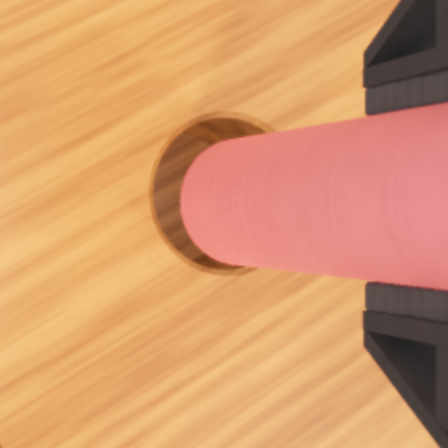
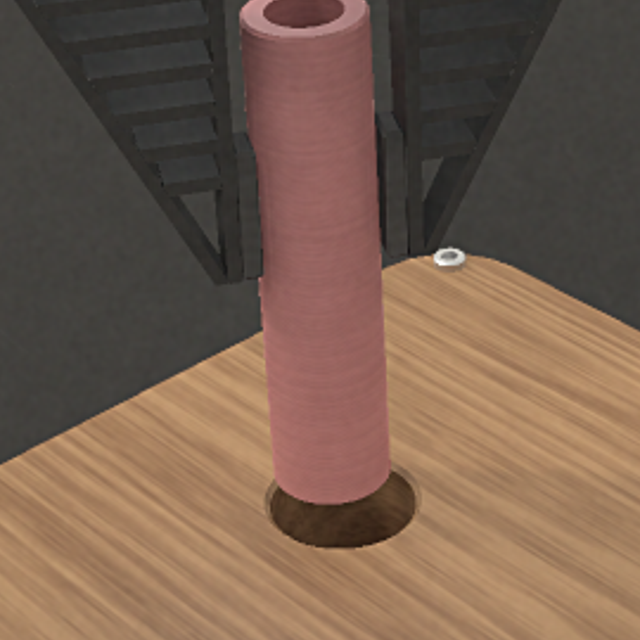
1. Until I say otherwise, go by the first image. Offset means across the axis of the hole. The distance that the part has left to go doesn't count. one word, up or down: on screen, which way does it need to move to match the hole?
up
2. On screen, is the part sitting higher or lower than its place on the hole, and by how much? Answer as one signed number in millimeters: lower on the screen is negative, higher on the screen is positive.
-1.0 mm
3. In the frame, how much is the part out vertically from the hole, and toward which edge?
1.0 mm, toward the bottom edge
